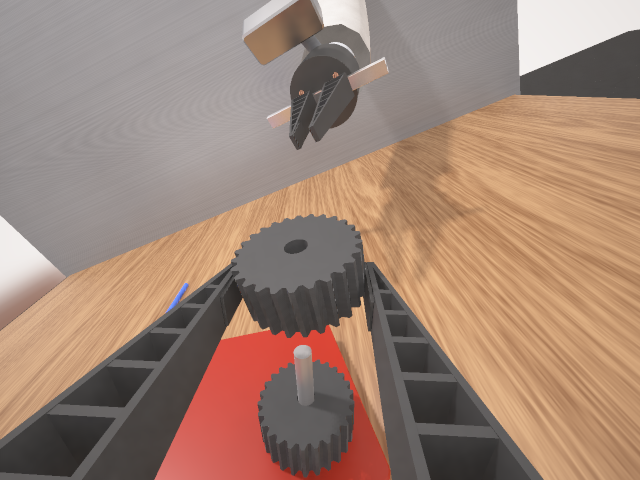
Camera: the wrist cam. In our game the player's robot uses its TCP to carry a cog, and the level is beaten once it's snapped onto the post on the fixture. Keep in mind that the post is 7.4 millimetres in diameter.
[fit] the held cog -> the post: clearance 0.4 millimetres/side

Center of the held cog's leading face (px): (306, 287)
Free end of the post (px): (302, 351)
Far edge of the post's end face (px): (302, 344)
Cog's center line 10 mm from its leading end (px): (301, 266)
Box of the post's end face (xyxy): [293, 344, 311, 358]
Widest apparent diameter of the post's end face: 18 px
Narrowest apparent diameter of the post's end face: 14 px
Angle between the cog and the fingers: 80.9°
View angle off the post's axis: 43.8°
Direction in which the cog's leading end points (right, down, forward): [0.17, 0.83, 0.54]
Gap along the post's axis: 31.2 mm
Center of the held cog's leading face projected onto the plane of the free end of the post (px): (310, 351)

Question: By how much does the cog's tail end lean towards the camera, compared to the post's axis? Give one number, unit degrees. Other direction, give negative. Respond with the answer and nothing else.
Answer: +7.9

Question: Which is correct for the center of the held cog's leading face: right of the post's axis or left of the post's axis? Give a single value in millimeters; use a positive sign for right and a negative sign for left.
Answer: +3.3

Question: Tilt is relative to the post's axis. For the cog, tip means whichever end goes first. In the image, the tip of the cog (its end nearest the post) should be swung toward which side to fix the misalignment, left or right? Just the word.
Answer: left
